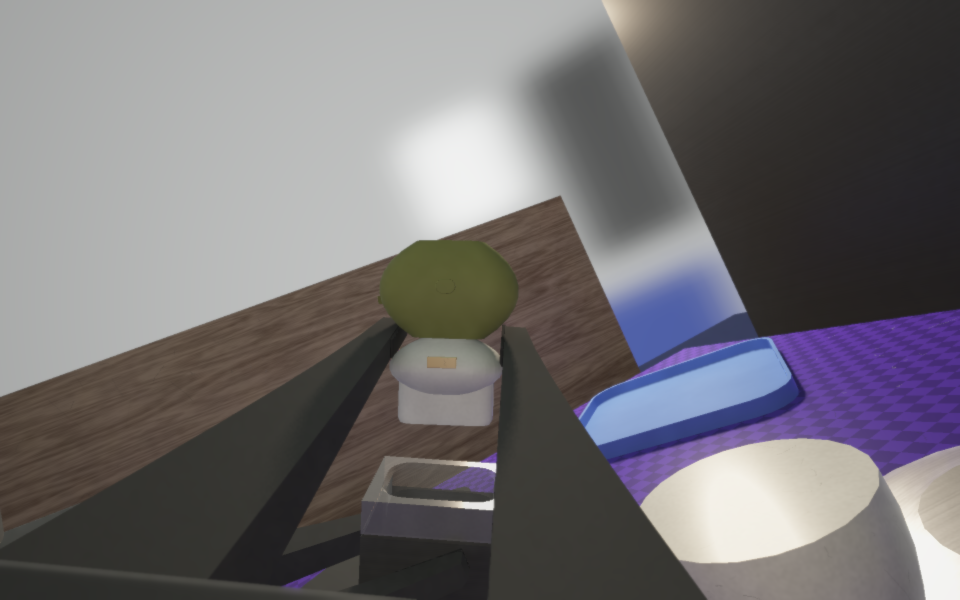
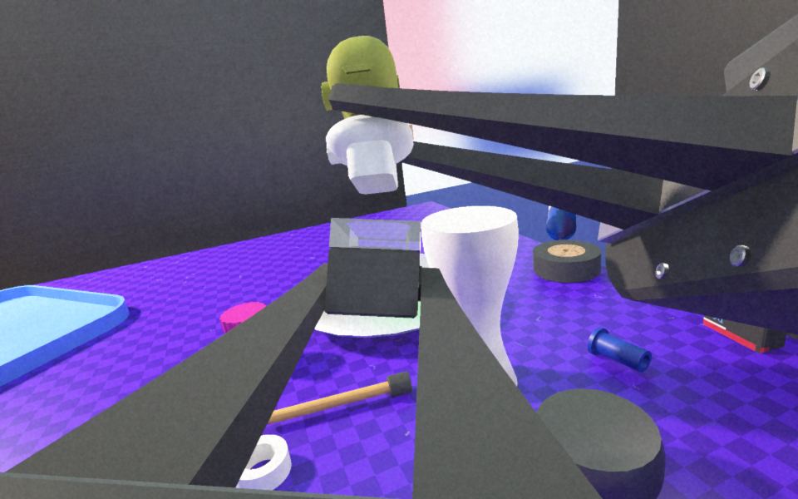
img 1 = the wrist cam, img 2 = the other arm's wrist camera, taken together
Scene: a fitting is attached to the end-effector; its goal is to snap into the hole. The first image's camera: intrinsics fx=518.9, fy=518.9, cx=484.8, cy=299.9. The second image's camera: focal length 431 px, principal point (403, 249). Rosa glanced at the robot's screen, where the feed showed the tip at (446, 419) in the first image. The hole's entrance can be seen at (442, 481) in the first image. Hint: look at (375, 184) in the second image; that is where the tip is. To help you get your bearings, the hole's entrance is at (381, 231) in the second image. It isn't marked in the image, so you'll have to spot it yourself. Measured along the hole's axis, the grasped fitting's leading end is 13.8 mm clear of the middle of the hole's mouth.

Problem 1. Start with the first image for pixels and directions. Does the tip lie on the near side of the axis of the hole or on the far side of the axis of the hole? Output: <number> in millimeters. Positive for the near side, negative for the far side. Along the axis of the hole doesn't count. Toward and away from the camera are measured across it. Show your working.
The first image: tip at (446, 419), hole at (442, 481)
The second image: tip at (375, 184), hole at (381, 231)
Let g be the gap along the axis, d the offset away from the first image's camera, and s the offset to the right in the first image
s ≈ 0.1 mm
In the first image it looks 13.5 mm out along the axis: 0.9 g + 0.44 d = 13.5
In the second image it looks -2.6 mm across the axis (right is positive): -1.0 d + 0.02 s = -2.6
Solving: g = 13.7 mm, d = 2.6 mm
Final answer: -2.6
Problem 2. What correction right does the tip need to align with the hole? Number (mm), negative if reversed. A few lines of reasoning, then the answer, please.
Tip at (446, 419), hole at (442, 481)
Gap along the axis ≈ 13.8 mm
Pushed straight in, it lands at (443, 476)
Its miss has a component of 0.6 px right
Scale that way ≈ 4.32 px/mm
Offset = 0.6 / 4.32 = 0.1 mm
Final answer: -0.1
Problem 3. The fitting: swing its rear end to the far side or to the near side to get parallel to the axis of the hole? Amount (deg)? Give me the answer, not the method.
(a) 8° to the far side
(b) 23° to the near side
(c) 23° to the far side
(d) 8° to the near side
d
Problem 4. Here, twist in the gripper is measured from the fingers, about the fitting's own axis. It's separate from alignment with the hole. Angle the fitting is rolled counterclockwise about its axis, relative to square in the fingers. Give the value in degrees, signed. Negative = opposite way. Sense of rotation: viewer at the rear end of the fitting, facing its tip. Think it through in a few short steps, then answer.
Across its tip, its midline runs from (403, 417) to (490, 421)
Square in the fingers, that would run from (403, 418) to (490, 421)
So it's rolled about 0°
Final answer: 0
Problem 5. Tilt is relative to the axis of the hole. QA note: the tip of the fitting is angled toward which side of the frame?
Right
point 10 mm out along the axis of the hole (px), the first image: (444, 439)
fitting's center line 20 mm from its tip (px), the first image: (449, 333)
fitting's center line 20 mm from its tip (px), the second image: (368, 118)
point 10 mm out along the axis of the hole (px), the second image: (383, 197)
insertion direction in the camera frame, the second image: [-0.05, 0.99, -0.14]
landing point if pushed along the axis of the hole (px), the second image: (372, 230)
